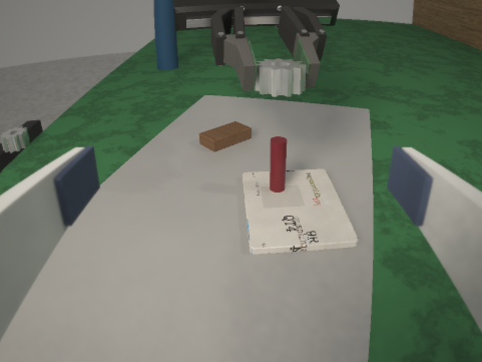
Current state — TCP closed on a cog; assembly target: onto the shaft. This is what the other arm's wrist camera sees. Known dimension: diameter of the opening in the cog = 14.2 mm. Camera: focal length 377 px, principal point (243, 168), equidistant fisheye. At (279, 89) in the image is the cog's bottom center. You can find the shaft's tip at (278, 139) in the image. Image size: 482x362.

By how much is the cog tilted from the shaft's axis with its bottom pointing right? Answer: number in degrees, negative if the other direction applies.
0
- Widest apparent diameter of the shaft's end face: 17 px
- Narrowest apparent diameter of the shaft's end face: 7 px
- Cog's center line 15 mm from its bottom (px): (280, 70)
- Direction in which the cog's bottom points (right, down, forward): [0.02, 0.88, 0.48]
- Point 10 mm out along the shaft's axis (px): (278, 128)
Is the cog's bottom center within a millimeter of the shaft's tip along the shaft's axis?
No
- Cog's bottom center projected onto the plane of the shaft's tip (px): (278, 140)
